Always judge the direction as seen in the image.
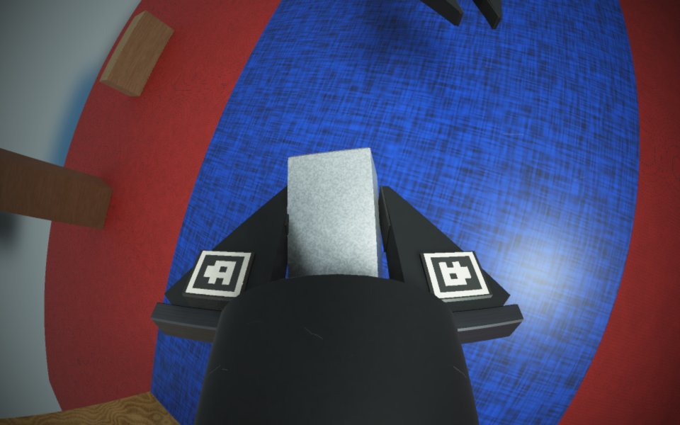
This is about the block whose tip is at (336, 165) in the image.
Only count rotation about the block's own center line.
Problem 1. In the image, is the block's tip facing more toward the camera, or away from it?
Away

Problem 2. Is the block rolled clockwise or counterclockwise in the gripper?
Counterclockwise

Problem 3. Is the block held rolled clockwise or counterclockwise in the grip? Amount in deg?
Counterclockwise, 12.0°
